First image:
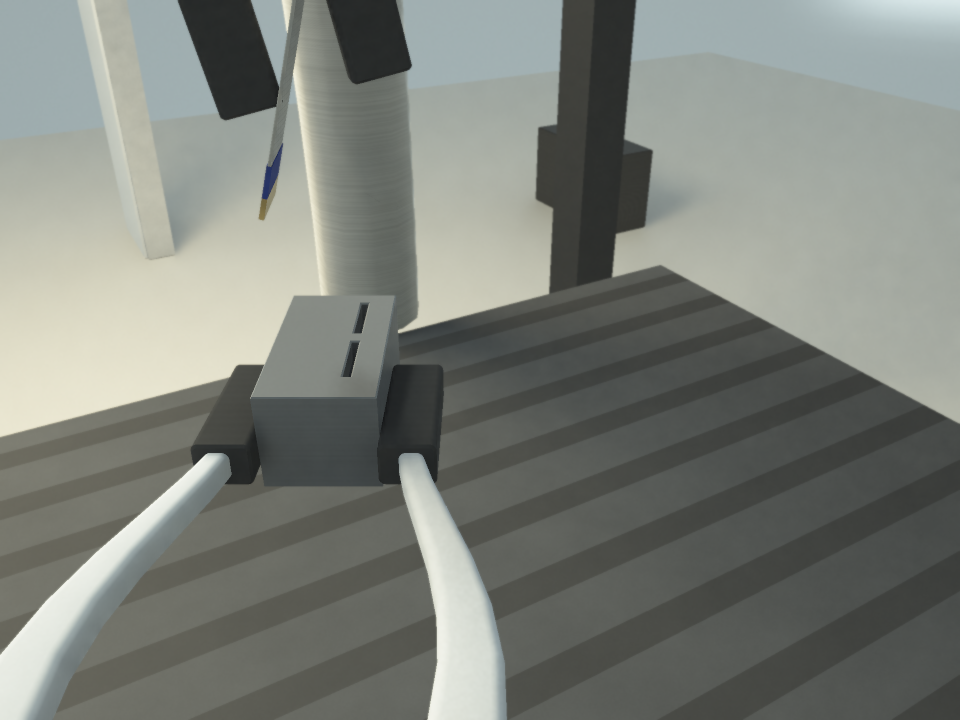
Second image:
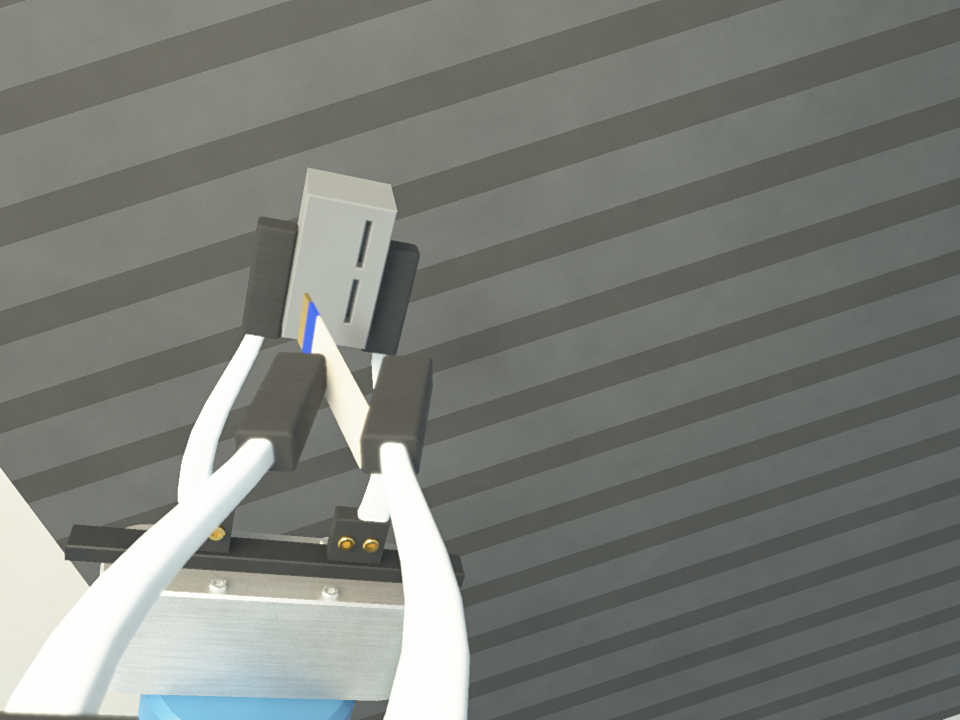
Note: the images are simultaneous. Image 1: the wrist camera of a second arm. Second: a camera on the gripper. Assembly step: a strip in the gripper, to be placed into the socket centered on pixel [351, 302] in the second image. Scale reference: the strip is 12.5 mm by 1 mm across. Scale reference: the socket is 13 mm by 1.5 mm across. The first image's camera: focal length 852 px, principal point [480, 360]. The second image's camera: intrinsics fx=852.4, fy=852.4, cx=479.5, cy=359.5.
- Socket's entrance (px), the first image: [351, 358]
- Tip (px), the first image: [267, 206]
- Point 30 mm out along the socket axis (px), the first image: [337, 207]
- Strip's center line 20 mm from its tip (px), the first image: [283, 98]
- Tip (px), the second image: [302, 317]
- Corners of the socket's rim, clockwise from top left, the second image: [353, 279], [359, 280], [350, 324], [344, 323]
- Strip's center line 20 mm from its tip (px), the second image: [327, 366]
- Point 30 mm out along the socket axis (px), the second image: [357, 361]
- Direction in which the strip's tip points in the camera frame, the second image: [-0.41, -0.55, 0.72]
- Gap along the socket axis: 27.2 mm
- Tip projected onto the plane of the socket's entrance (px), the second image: [302, 266]
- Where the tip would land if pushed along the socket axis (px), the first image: [284, 337]

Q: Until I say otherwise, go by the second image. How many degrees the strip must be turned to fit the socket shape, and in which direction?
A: 3° clockwise

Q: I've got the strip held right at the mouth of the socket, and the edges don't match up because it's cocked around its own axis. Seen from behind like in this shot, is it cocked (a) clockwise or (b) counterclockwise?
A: b

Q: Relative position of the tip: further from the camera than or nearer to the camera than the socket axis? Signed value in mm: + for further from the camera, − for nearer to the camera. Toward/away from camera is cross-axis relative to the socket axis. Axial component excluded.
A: -10.8

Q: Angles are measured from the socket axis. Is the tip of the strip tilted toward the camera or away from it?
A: toward

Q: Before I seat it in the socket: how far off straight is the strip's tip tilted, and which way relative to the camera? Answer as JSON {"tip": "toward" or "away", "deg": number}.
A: {"tip": "toward", "deg": 5}

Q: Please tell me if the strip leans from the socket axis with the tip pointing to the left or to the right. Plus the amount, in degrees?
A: 15° left

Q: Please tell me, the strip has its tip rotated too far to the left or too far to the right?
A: Too far to the left.

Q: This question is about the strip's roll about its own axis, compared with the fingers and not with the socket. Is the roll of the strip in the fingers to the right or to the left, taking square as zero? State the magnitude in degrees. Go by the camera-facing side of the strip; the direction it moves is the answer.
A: 14° right

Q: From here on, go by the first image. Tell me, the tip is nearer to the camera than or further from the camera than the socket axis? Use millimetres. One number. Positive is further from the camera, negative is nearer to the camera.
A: 10.7
